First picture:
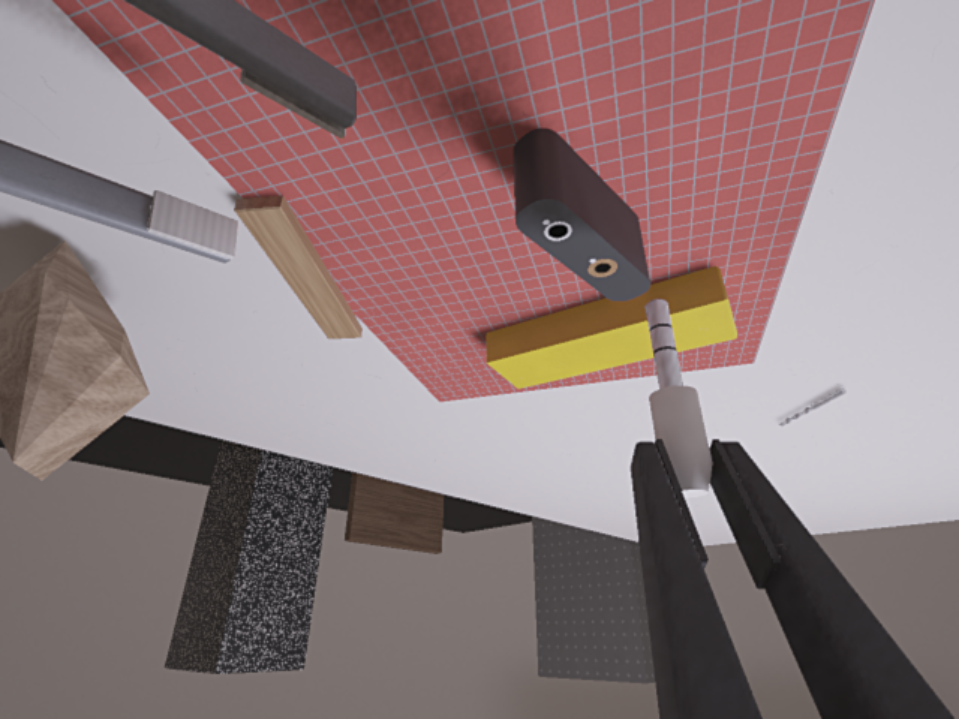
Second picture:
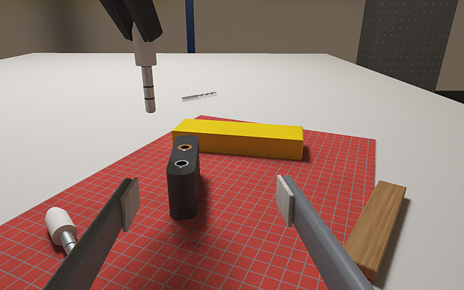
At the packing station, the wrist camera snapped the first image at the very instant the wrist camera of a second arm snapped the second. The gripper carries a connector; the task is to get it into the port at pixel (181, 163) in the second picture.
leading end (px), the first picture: (655, 303)
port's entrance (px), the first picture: (558, 231)
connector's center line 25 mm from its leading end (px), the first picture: (669, 378)
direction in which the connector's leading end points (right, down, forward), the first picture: [0.00, -0.89, 0.47]
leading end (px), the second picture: (150, 112)
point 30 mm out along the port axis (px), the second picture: (178, 117)
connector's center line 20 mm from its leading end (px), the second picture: (147, 81)
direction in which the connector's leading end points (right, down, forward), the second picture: [-0.01, 0.92, 0.38]
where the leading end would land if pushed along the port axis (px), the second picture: (154, 152)
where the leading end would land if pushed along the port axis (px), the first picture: (642, 230)
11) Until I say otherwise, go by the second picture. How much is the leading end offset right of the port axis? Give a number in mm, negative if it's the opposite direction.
-16.6
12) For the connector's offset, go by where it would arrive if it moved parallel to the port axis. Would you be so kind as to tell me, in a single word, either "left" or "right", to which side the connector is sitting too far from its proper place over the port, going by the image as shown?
left
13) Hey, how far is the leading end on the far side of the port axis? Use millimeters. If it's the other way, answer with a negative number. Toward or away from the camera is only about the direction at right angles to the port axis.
+21.6
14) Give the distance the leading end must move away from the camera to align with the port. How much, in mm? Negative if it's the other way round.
-21.6
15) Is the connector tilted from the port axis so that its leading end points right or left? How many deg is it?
0°
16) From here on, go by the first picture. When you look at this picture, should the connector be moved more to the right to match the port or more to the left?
left
